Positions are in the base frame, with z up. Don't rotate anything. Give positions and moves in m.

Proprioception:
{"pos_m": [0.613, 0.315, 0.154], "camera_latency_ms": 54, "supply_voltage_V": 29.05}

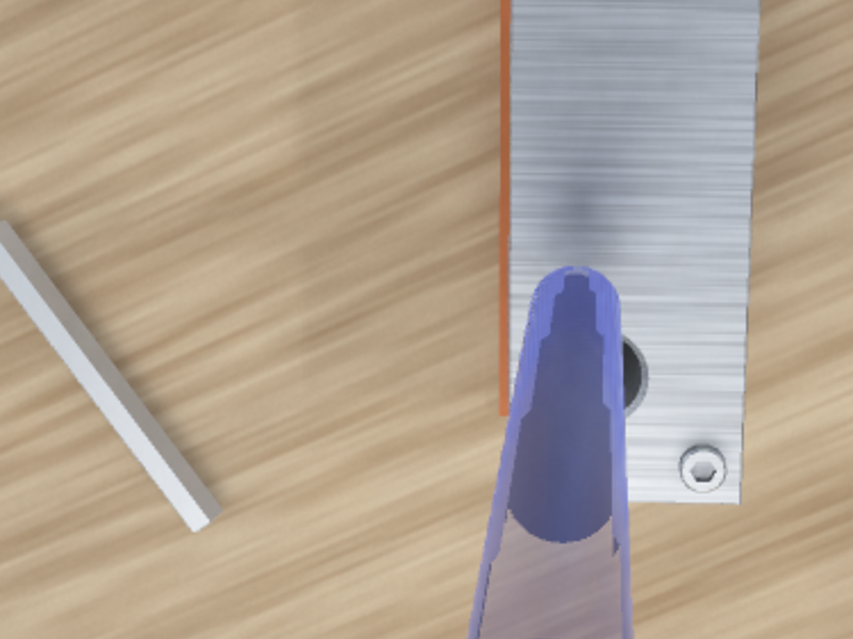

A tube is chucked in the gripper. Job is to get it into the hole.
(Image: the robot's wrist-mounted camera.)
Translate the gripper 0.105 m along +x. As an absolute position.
[0.718, 0.315, 0.154]
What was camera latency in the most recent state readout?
54 ms
